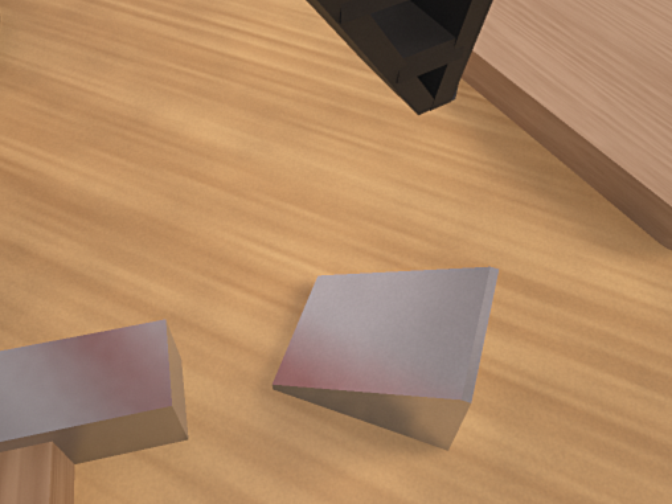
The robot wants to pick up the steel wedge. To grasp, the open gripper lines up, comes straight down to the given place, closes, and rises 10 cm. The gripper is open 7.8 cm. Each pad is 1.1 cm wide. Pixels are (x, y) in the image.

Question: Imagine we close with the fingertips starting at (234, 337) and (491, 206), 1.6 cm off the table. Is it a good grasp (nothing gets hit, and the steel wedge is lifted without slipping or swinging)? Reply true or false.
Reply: false
